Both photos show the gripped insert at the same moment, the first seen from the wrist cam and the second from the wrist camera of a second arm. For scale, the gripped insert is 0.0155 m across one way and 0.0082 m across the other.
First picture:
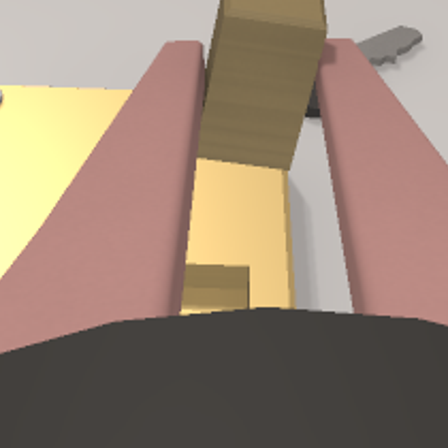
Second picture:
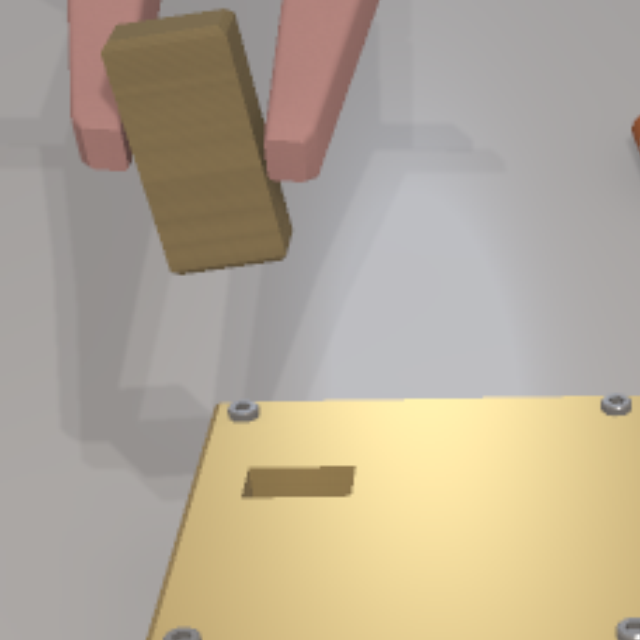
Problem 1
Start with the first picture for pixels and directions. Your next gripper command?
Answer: Tilt the gripped insert's top 8° left, pivoting on its tip. Move the gripped insert 5 mm left. Then guide it straight in.
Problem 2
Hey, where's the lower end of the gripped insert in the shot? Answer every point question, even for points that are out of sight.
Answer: (240, 147)
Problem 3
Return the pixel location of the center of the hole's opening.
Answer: (204, 286)
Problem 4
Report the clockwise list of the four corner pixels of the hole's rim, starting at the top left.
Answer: (161, 262), (249, 266), (249, 312), (158, 308)
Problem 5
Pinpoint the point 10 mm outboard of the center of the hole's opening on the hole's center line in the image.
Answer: (206, 247)
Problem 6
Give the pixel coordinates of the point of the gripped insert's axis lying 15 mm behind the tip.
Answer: (257, 76)
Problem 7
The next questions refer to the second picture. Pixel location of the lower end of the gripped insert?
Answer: (234, 257)
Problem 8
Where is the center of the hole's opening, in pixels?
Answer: (299, 481)
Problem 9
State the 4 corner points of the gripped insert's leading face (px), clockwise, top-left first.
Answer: (187, 254), (287, 240), (282, 260), (180, 275)
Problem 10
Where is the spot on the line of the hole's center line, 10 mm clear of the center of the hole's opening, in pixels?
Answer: (291, 420)
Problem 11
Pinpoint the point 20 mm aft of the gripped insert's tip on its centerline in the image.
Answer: (190, 108)
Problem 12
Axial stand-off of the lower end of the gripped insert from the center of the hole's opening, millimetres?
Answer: 34 mm
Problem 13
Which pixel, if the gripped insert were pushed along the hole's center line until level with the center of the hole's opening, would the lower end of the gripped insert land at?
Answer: (267, 480)
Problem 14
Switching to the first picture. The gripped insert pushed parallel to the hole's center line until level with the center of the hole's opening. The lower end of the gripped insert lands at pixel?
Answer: (231, 290)
